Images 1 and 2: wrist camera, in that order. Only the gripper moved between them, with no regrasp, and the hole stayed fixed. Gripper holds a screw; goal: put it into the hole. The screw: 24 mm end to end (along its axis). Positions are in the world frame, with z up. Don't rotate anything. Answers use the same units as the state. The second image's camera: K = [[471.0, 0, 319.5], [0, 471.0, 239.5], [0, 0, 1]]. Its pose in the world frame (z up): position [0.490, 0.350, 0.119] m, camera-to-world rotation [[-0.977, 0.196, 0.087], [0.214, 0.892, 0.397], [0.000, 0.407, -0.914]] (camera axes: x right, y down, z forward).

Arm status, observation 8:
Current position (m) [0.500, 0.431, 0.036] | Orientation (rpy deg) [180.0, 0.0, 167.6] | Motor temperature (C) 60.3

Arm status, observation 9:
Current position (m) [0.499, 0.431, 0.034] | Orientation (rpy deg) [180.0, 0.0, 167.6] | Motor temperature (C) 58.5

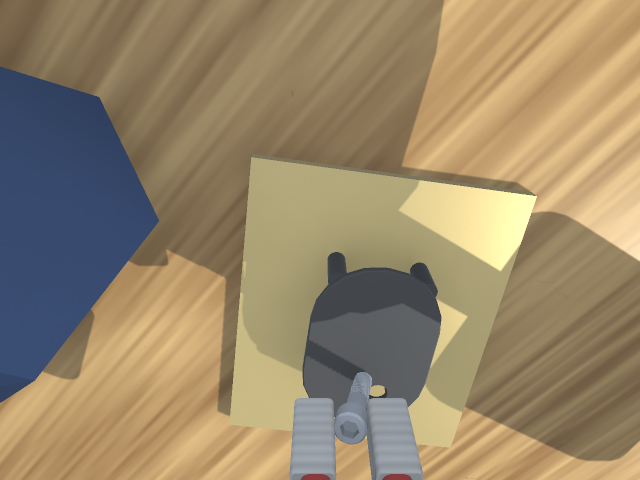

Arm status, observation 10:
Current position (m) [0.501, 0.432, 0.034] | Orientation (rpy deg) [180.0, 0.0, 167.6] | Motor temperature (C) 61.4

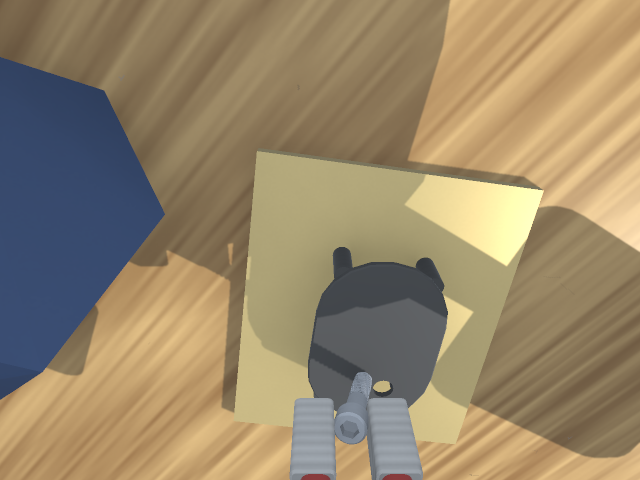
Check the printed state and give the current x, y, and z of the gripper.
[0.501, 0.432, 0.034]
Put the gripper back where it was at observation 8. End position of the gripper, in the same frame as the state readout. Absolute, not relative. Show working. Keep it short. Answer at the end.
Now at [0.501, 0.432, 0.034]
Move by [-0.001, -0.001, 0.002]
x: 0.501 - 0.001 = 0.500
y: 0.432 - 0.001 = 0.431
z: 0.034 + 0.002 = 0.036
Answer: [0.500, 0.431, 0.036]
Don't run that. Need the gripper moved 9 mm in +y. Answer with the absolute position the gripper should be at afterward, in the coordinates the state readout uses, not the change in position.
[0.501, 0.441, 0.034]
